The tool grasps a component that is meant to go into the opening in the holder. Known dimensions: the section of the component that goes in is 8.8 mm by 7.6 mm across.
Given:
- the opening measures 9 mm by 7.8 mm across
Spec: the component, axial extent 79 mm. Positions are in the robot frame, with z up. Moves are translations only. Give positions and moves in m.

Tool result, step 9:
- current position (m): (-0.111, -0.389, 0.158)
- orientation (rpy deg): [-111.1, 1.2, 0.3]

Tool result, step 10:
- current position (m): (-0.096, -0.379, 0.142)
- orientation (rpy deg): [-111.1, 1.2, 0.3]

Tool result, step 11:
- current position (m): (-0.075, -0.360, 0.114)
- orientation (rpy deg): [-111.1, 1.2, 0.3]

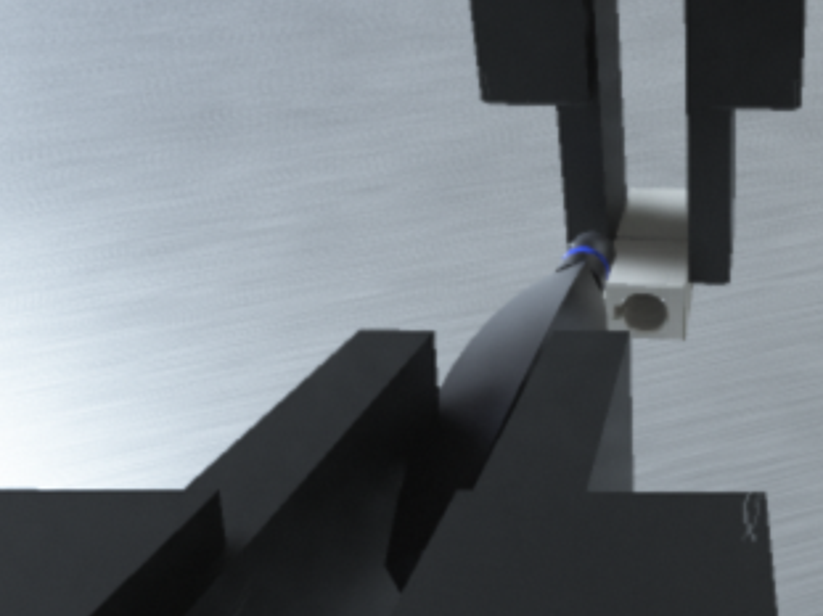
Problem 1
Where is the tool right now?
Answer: (-0.075, -0.360, 0.114)
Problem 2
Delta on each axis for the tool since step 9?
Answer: (0.036, 0.029, -0.044)
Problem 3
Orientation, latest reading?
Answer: [-111.1, 1.2, 0.3]
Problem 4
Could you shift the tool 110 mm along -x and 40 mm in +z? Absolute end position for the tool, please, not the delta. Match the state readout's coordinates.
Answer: (-0.185, -0.360, 0.154)
